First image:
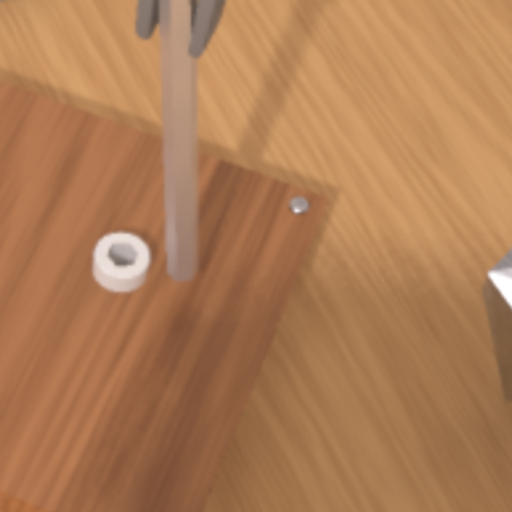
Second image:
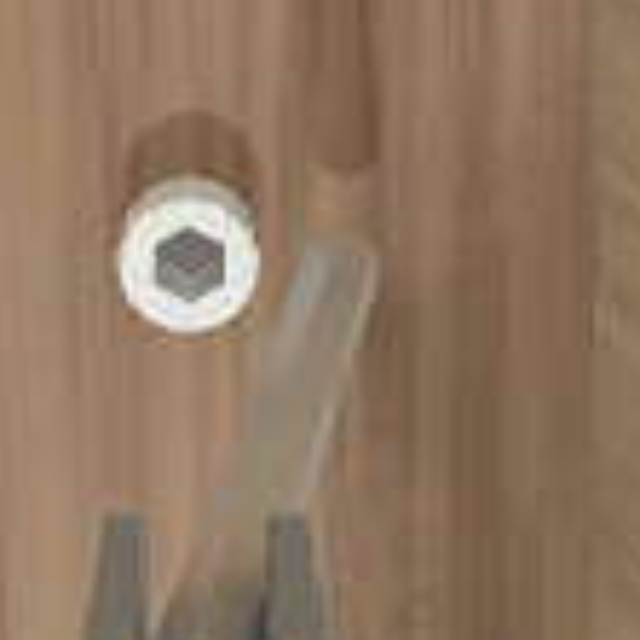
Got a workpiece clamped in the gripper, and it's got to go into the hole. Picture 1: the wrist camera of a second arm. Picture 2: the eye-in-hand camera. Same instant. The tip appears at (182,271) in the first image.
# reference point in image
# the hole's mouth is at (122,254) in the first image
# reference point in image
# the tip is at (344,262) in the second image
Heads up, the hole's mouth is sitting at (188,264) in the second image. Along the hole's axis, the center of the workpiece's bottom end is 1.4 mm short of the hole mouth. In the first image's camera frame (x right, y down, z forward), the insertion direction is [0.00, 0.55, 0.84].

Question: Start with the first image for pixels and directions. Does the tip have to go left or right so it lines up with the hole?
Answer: Left
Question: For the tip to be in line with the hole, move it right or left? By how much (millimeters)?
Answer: Left, 13 mm
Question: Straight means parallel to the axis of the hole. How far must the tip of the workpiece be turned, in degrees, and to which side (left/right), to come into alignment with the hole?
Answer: 9 degrees, left
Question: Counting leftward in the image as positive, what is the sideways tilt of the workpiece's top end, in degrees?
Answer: 9°
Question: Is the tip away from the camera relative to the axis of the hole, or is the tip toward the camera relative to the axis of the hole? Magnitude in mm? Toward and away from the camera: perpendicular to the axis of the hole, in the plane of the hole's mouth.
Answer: Toward, 2 mm
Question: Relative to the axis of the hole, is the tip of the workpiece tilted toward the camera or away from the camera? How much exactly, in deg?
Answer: Toward, 1 deg
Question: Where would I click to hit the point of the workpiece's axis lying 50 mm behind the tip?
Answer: (179,105)
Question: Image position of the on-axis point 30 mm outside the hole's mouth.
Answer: (139,167)
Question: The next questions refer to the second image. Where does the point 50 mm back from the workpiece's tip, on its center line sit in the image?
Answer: (260,498)
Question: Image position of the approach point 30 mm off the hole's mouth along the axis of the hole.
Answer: (187,391)
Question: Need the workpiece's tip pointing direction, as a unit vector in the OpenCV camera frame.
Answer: [0.16, -0.25, 0.96]
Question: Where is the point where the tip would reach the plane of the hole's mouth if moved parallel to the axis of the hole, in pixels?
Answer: (343,257)
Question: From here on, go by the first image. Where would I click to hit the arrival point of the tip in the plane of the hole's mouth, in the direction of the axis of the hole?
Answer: (181,275)
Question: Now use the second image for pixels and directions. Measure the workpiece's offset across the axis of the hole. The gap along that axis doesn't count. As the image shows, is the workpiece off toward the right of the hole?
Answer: Yes
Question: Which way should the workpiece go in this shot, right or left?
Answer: It should go left.
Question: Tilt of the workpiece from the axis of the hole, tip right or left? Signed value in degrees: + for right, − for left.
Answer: 9
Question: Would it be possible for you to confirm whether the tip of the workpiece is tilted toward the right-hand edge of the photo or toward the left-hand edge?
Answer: It is tilted toward the right-hand edge.
